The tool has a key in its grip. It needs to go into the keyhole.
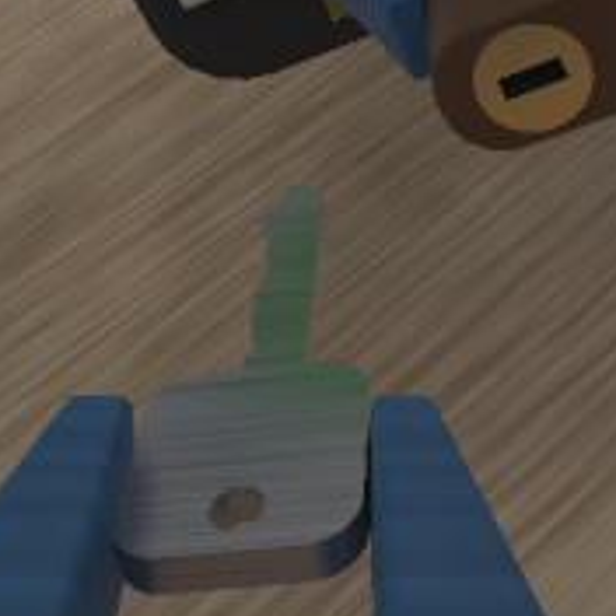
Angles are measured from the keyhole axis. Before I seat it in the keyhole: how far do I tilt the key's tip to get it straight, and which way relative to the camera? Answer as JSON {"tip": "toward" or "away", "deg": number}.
{"tip": "toward", "deg": 2}
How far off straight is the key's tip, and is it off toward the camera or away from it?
2°, away from the camera
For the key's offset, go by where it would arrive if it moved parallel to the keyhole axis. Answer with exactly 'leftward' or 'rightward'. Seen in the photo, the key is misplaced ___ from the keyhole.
leftward
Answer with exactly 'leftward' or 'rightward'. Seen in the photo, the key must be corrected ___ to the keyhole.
rightward
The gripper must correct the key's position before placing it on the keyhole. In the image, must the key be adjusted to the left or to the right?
To the right
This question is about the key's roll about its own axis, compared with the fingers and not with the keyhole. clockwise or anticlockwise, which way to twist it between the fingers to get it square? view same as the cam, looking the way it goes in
clockwise
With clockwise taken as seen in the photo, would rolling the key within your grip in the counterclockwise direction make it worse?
Yes
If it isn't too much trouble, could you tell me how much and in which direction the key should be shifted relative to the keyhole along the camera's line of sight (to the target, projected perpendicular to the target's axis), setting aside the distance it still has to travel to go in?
12 mm toward the camera
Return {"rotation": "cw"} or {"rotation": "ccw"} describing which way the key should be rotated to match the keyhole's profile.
{"rotation": "ccw"}
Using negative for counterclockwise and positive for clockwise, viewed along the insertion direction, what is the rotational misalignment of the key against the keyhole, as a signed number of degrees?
+15°
